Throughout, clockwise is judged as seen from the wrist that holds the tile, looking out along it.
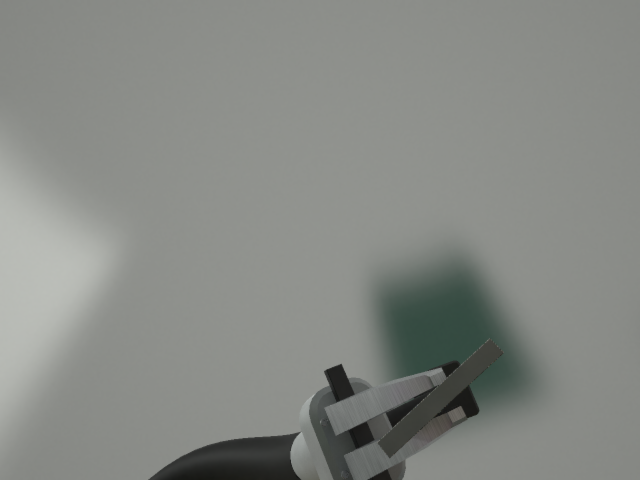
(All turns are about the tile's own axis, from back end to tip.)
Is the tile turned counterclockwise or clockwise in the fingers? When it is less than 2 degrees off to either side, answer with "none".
Clockwise
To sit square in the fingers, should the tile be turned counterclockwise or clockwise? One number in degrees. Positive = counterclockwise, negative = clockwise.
16.3
